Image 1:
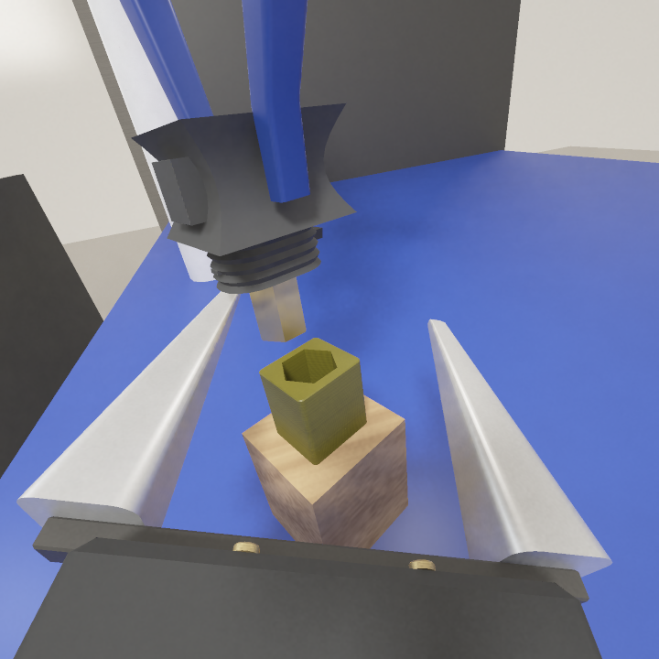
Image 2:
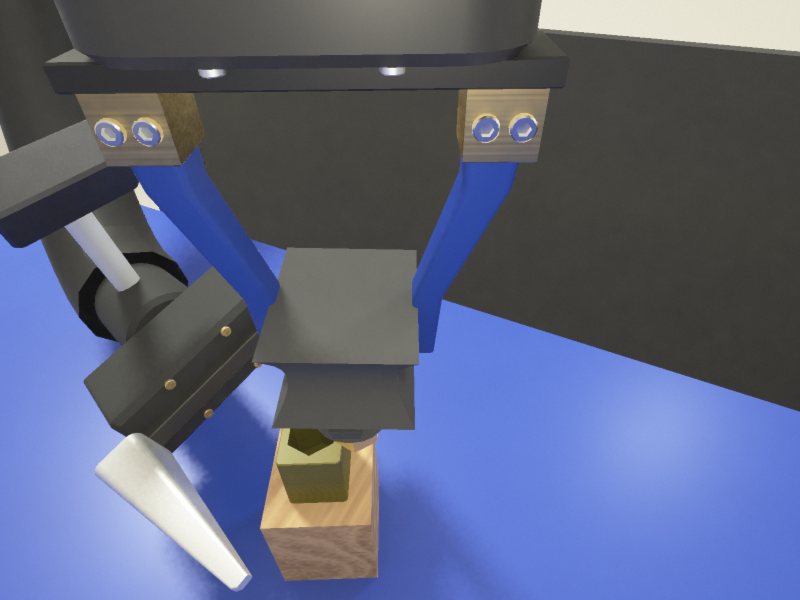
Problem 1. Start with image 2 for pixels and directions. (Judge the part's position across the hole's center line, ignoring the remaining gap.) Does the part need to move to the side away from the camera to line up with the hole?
Yes
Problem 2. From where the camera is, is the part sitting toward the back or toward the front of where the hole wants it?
front
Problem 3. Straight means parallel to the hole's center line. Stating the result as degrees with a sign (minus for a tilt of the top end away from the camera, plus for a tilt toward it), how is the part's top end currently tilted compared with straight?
+2°
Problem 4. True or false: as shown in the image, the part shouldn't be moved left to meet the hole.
False
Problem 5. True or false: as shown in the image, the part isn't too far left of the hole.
True
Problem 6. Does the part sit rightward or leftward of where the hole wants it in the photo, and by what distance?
Rightward, 17.8 mm
